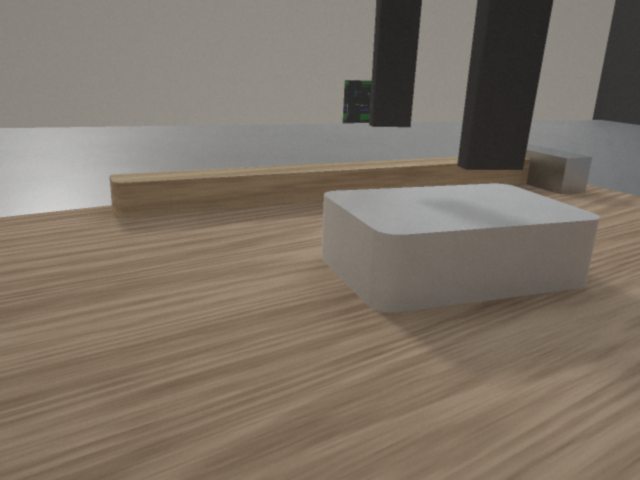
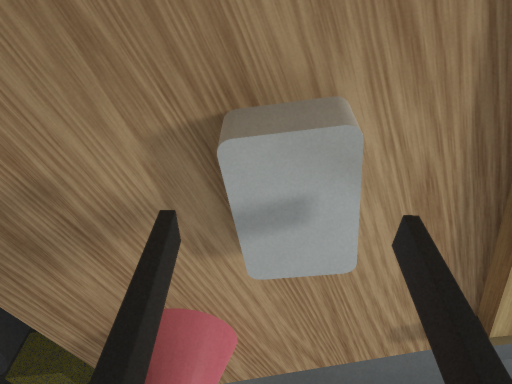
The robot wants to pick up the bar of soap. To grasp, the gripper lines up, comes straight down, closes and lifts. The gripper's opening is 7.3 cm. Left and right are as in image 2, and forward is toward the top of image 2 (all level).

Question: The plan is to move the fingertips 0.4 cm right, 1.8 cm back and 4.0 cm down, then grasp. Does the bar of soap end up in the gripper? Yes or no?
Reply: Yes

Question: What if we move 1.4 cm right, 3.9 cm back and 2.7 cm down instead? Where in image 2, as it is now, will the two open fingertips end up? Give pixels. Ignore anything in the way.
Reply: [231, 245] and [387, 248]

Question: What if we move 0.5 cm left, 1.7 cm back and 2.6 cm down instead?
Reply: [183, 212] and [356, 216]

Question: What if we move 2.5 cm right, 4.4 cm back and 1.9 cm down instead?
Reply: [254, 267] and [414, 271]
